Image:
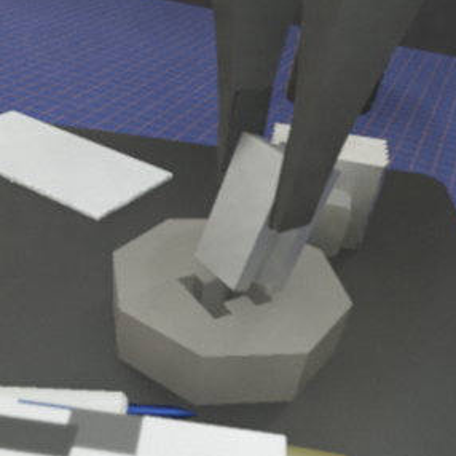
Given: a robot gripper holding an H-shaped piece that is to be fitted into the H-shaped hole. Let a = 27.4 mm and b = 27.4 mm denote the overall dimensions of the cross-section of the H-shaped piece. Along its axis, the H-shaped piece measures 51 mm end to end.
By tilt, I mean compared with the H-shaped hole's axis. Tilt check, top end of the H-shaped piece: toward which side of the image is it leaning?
Right

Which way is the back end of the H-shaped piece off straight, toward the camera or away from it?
Away from the camera, by 14.0°.

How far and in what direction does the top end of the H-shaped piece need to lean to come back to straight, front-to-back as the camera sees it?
14.0° toward the camera

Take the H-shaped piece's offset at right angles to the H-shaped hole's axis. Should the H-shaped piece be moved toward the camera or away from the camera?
toward the camera

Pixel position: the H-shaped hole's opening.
(224, 288)

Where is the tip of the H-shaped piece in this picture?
(238, 273)

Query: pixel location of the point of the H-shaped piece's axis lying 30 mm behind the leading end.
(268, 205)

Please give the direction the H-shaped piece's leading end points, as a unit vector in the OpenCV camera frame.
[-0.32, 0.81, 0.49]

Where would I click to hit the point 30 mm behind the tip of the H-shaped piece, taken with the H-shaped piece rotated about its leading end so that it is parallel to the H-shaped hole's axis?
(250, 207)

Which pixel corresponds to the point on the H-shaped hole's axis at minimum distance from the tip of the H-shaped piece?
(226, 278)

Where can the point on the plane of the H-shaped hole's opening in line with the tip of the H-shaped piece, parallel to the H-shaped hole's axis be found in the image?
(236, 283)

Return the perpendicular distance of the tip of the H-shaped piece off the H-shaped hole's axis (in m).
0.0062 m
